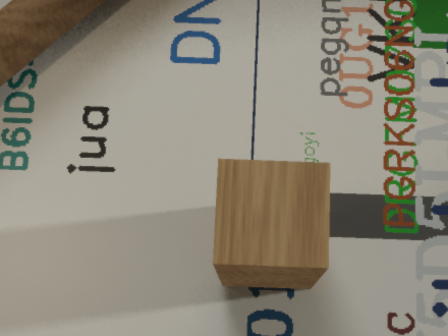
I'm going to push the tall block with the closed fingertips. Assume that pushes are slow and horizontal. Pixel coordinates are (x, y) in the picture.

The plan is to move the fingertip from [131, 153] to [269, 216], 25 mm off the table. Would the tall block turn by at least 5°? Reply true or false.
true
